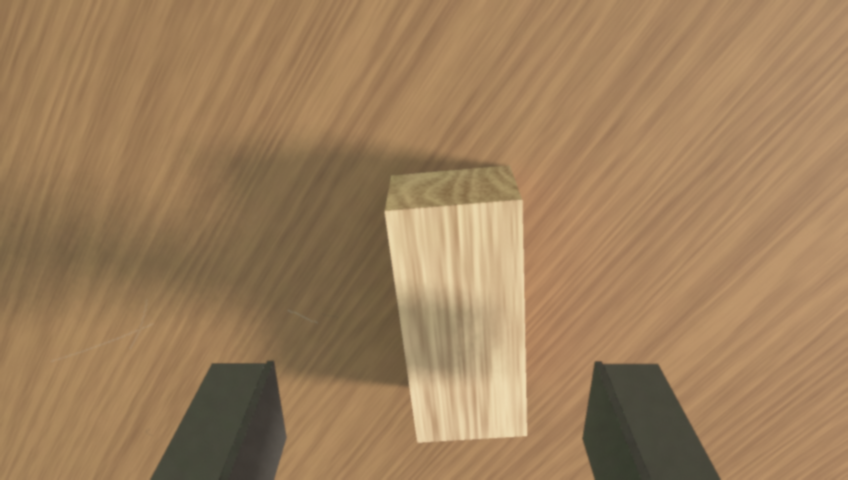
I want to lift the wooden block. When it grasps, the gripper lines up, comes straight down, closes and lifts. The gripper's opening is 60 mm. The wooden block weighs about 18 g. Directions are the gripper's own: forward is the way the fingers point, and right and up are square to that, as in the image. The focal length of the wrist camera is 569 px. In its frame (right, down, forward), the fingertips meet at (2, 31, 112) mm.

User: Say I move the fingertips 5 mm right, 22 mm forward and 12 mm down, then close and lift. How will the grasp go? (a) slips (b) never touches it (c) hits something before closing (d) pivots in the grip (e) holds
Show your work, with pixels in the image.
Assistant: Open fingertips: (331, 373) and (581, 373)
Their height above the table: 11 mm
Way in: clear.
The fingers overlap it by 8 mm from their tips.
Width at the pads: 26 mm
Once gripped, the pads press on it head-on.
Weight: about 18 g
Center of mass: (461, 310), 17 mm horizontally from the middle of where it's gripped
The pads can hold that.
Answer: e

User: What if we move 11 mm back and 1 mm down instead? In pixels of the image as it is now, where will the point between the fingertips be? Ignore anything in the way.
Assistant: (433, 448)
